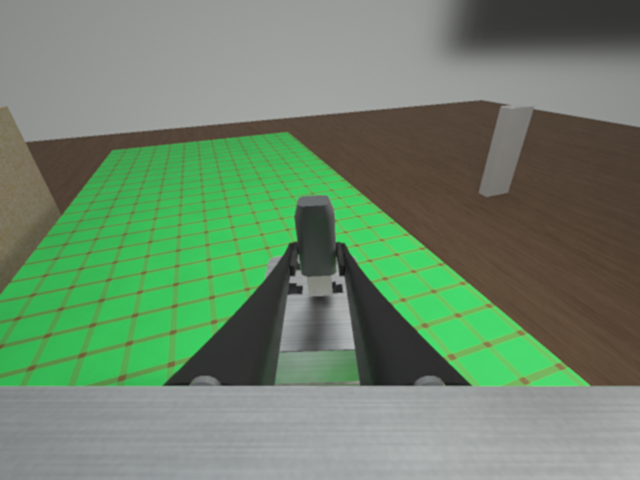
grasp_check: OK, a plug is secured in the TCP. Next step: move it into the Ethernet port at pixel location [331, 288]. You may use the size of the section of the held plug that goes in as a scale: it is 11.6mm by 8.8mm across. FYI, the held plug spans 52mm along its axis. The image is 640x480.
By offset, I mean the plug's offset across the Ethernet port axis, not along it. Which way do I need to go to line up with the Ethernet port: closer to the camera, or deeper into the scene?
Deeper into the scene.
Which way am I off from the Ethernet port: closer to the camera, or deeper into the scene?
Closer to the camera.
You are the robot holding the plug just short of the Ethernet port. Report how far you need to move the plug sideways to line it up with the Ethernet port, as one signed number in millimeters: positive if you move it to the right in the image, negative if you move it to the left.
+5.4 mm
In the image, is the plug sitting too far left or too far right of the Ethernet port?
Left
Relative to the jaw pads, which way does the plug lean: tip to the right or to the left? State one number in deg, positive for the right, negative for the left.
4
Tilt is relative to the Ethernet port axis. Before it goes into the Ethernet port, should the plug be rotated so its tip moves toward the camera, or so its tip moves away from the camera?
It should be rotated so its tip moves toward the camera.
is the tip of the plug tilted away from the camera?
yes
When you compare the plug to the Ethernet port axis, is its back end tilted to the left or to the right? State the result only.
Left
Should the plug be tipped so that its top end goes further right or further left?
right
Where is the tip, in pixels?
x=320, y=291
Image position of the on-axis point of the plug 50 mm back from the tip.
x=313, y=203
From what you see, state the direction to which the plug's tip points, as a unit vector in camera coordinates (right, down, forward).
[0.06, 0.81, 0.58]
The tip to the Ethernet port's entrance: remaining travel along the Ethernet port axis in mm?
2.9 mm
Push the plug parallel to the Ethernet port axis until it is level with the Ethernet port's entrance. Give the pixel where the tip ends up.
x=320, y=295
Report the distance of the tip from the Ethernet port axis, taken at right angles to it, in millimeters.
7.5 mm
